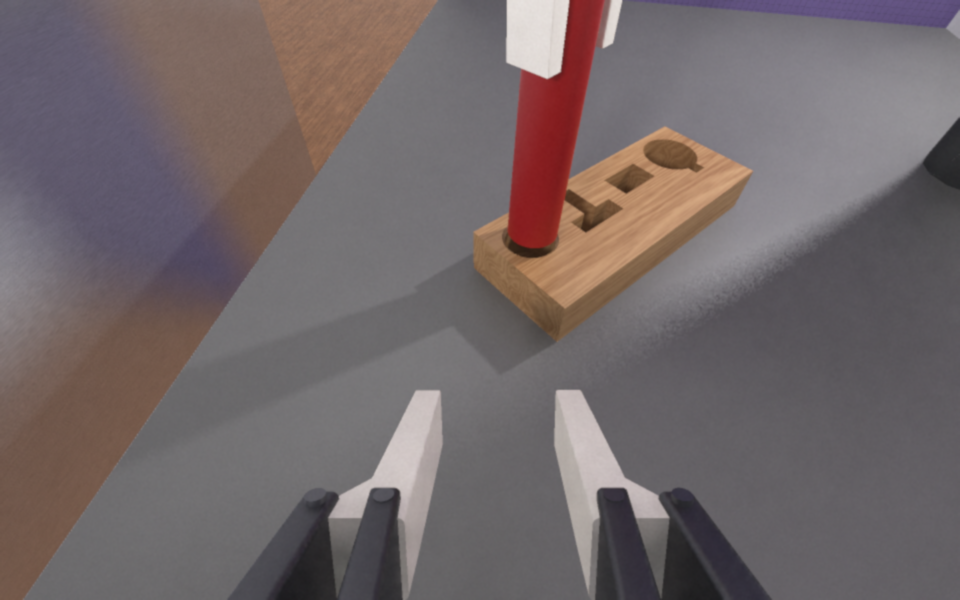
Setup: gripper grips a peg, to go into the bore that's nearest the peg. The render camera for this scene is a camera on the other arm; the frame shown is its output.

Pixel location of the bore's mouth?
(530, 237)
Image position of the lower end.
(532, 232)
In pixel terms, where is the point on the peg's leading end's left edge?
(510, 230)
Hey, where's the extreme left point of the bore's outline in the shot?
(505, 234)
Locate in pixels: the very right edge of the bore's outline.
(555, 240)
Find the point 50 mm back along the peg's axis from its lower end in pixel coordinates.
(542, 161)
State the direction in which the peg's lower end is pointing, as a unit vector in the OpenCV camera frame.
[-0.04, 0.63, 0.77]
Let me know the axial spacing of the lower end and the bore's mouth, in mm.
4.3 mm
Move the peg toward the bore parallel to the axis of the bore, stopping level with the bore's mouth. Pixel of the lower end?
(531, 238)
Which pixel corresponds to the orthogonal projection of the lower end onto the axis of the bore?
(531, 232)
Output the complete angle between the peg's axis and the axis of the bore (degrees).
1°
